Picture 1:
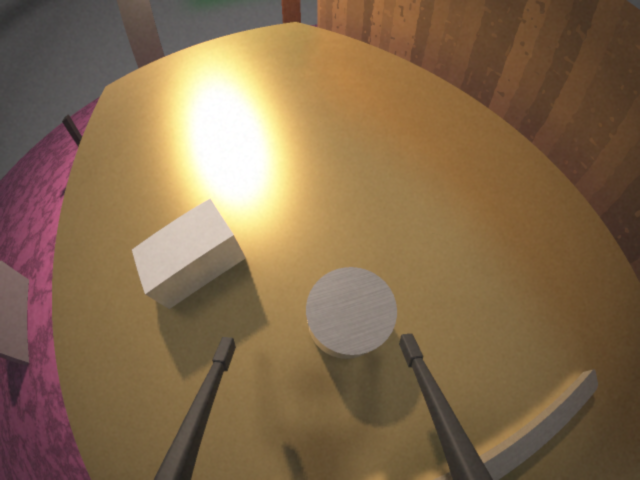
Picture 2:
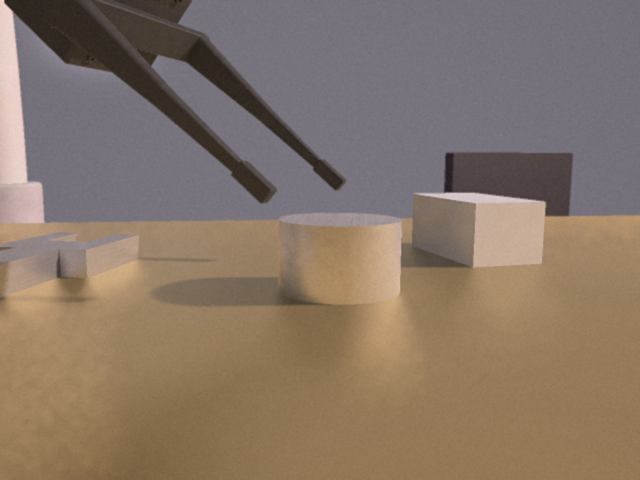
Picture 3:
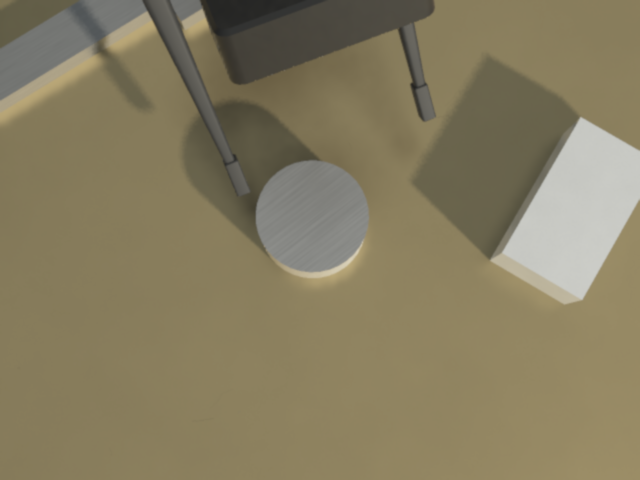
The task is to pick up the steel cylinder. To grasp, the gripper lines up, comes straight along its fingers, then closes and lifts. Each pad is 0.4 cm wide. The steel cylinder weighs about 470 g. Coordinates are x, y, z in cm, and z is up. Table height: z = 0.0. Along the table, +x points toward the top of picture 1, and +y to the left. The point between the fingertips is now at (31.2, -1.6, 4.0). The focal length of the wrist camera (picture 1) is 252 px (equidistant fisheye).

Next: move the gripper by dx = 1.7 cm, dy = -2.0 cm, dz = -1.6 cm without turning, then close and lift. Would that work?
Yes

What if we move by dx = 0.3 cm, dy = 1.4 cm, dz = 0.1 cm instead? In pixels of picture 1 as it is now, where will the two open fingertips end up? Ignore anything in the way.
(210, 333) and (373, 334)

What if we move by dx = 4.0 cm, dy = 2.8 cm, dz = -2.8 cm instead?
(215, 286) and (338, 286)
